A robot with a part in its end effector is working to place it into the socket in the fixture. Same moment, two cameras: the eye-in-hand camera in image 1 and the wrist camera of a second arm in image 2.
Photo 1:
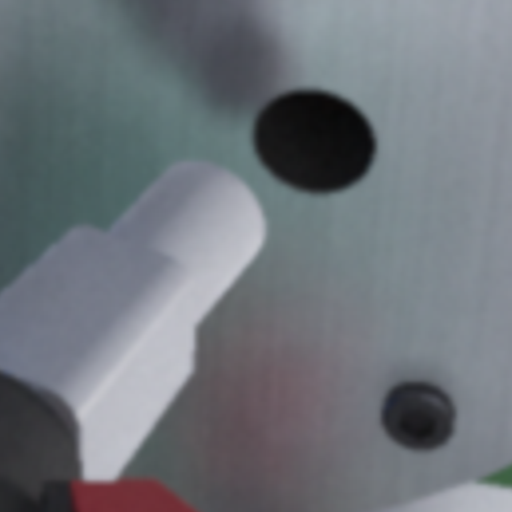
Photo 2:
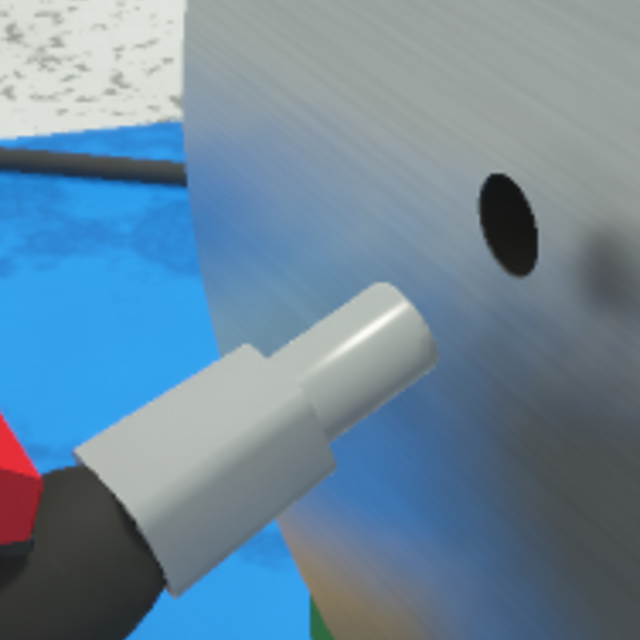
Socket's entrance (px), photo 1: (313, 142)
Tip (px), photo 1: (211, 210)
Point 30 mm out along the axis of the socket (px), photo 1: (267, 378)
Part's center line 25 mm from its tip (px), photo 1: (37, 406)
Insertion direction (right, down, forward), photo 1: [0.27, -0.38, 0.88]
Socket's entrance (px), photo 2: (508, 225)
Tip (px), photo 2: (408, 323)
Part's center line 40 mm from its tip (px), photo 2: (8, 606)
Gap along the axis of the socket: 10 mm
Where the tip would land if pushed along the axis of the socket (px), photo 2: (509, 292)
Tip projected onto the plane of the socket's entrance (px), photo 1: (230, 137)

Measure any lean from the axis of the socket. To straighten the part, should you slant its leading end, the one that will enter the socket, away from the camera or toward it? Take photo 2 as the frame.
away

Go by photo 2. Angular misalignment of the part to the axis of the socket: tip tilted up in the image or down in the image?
Up

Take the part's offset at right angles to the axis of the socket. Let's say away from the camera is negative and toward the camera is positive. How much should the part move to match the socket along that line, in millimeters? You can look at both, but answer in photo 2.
+3 mm

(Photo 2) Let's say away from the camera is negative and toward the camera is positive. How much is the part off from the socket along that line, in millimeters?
-3 mm
